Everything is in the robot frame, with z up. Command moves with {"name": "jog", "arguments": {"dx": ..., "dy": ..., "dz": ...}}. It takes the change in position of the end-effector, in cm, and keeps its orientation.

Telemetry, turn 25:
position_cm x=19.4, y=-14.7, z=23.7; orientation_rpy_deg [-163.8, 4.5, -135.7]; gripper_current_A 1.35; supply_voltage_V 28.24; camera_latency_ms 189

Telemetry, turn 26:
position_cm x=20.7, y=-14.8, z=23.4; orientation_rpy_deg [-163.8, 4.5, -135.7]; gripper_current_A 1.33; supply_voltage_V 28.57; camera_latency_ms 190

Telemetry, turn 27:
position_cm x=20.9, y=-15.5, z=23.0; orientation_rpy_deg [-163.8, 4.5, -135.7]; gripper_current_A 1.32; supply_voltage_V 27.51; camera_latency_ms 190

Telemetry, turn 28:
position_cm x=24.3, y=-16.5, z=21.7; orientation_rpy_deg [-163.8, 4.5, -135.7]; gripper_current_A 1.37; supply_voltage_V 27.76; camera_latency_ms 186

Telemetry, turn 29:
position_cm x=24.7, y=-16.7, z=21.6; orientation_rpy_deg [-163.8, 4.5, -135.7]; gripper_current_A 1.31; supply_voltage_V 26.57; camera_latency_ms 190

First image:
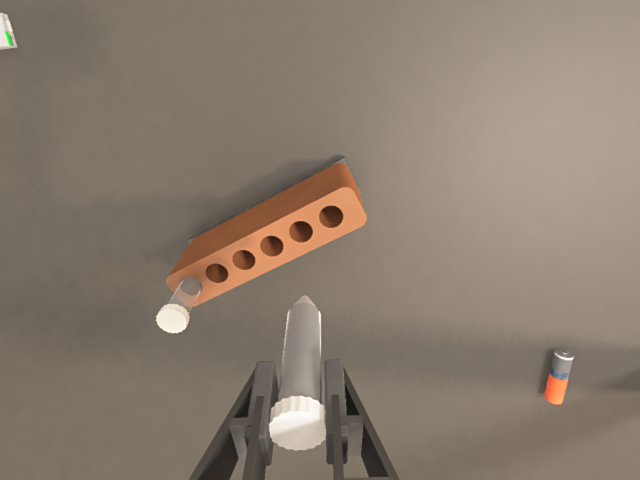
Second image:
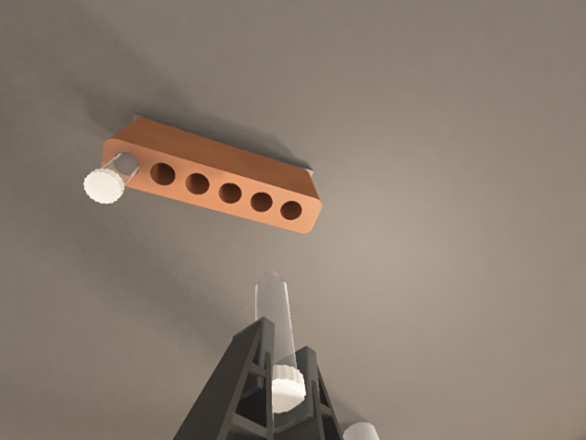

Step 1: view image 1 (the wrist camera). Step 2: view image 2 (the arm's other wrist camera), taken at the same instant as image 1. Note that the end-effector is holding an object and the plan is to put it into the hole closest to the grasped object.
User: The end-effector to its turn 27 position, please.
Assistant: {"name": "jog", "arguments": {"dx": -3.8, "dy": 1.2, "dz": 1.4}}

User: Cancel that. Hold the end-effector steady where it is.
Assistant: {"name": "jog", "arguments": {"dx": 0.0, "dy": 0.0, "dz": 0.0}}
